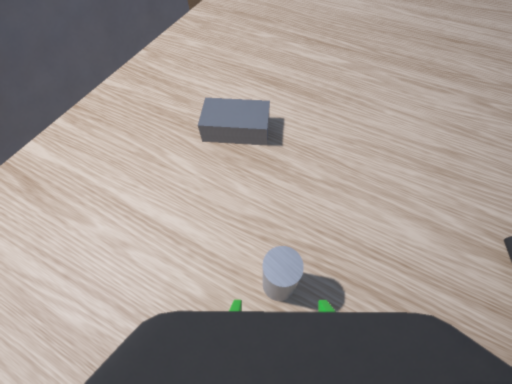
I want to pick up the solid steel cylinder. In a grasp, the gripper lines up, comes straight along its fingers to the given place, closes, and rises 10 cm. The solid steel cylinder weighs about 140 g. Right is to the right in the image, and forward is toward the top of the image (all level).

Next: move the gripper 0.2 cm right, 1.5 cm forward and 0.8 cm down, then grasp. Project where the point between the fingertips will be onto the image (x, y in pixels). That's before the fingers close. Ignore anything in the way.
(281, 283)

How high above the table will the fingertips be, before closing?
2.3 cm

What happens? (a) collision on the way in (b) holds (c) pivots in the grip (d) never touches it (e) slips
b
